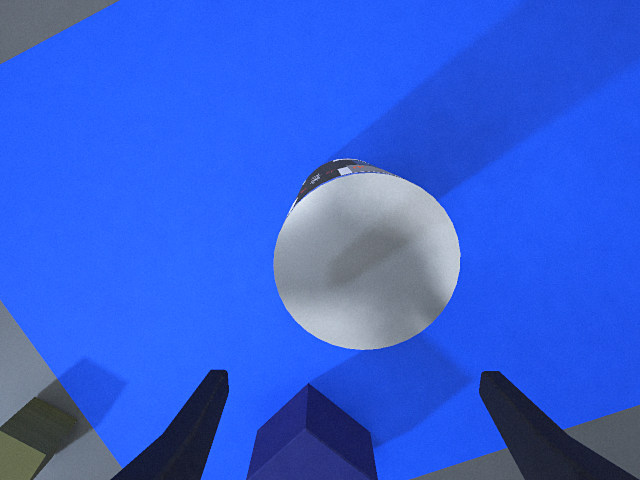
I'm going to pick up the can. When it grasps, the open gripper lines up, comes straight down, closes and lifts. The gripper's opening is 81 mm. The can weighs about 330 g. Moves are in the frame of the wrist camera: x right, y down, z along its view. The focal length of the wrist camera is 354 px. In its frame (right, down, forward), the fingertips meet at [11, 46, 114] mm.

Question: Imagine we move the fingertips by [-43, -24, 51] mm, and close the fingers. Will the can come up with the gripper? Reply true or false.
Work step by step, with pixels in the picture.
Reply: Open fingertips: [164, 286] and [337, 286]
Their height above the table: 87 mm
Way in: a finger hits the can at [342, 314].
Answer: false
